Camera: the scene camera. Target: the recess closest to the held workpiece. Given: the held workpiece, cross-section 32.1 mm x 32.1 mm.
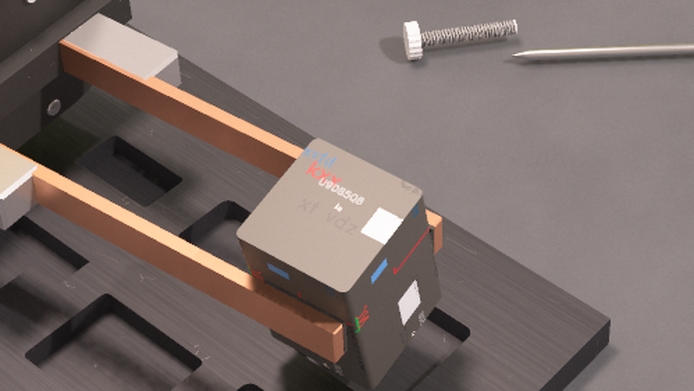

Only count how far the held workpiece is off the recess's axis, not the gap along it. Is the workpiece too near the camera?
Yes
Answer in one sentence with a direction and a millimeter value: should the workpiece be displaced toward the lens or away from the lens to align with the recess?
It should be displaced 3 mm away from the lens.
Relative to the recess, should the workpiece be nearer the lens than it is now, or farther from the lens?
Farther
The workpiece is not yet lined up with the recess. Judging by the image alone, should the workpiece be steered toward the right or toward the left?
Toward the right
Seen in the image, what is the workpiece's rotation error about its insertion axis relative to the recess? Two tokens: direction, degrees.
anticlockwise 6
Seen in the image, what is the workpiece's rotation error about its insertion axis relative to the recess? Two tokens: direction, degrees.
anticlockwise 6
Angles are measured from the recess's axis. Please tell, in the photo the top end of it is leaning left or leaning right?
left
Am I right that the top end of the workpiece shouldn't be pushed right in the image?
No
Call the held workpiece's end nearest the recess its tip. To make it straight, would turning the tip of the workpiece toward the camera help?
Yes
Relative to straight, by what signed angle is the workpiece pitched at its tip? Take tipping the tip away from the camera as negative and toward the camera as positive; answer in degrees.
-10°
